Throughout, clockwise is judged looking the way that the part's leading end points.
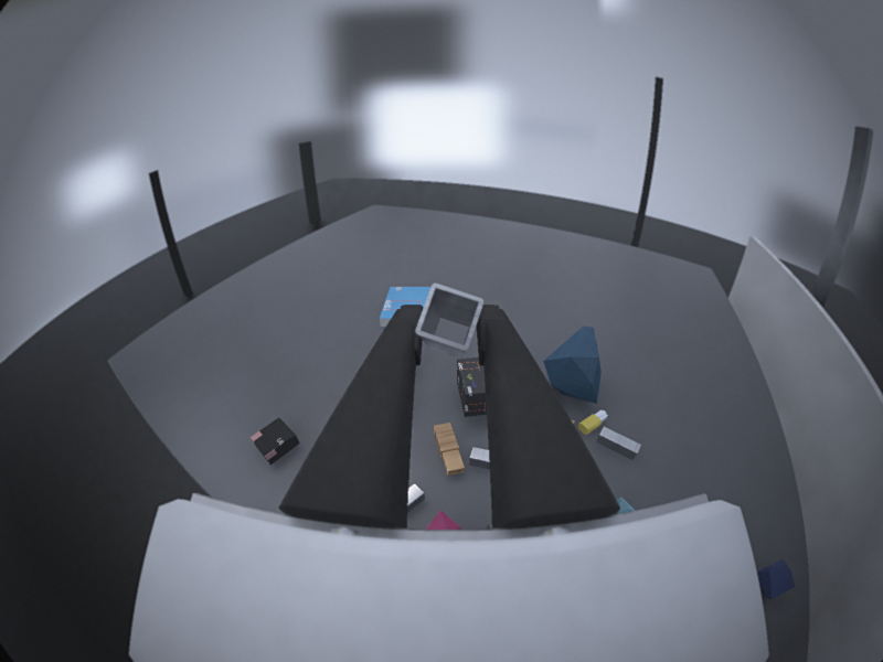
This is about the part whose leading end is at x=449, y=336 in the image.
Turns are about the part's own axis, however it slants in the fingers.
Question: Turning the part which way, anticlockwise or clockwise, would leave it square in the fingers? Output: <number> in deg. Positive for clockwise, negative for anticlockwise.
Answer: -19

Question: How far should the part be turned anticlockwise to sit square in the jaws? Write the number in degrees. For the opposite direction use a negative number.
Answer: 19
